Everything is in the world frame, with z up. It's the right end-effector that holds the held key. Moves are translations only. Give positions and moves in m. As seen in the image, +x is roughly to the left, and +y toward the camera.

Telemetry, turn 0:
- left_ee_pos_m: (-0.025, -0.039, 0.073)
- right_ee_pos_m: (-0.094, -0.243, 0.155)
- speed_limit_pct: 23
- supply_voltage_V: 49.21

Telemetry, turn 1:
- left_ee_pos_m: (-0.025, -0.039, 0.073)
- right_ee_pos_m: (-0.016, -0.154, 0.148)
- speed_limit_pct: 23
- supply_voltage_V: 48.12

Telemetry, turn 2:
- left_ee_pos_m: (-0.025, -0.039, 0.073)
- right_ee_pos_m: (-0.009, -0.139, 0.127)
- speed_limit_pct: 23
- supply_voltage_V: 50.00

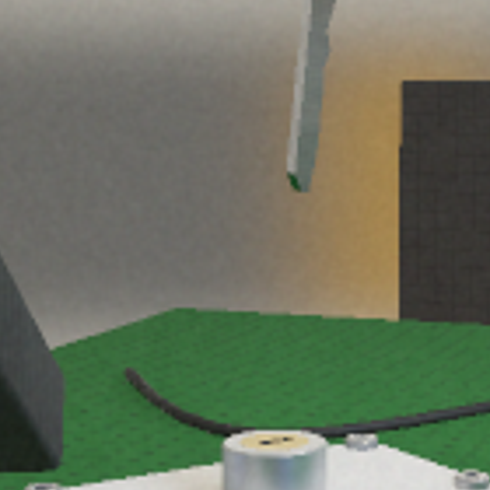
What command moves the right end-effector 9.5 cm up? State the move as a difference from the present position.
(0.000, 0.000, 0.095)
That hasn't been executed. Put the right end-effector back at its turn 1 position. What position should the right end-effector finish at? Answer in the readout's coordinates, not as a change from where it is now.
(-0.016, -0.154, 0.148)
